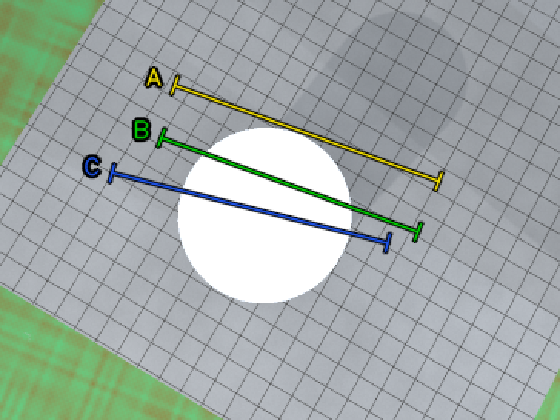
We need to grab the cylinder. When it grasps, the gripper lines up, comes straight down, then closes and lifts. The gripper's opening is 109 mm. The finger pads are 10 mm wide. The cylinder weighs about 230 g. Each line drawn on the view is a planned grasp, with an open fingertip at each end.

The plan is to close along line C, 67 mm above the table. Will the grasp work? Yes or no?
Yes
